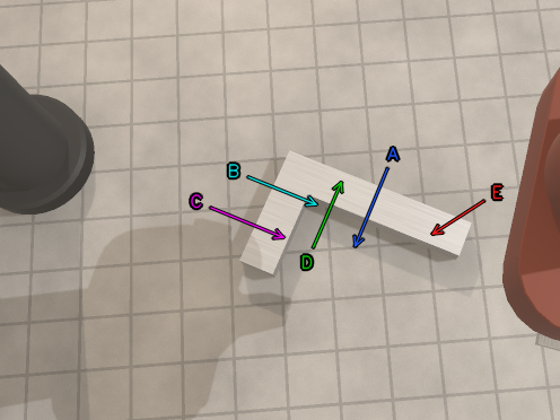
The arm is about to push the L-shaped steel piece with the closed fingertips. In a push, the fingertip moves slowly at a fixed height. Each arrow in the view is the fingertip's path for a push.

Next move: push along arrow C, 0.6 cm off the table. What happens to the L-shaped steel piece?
It slides, and turns counterclockwise by about 10° (seen from above).

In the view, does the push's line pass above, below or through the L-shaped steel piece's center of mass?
Below it

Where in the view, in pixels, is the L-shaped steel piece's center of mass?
(342, 212)

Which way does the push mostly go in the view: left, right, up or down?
right

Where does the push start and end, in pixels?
From (210, 207) to (283, 237)
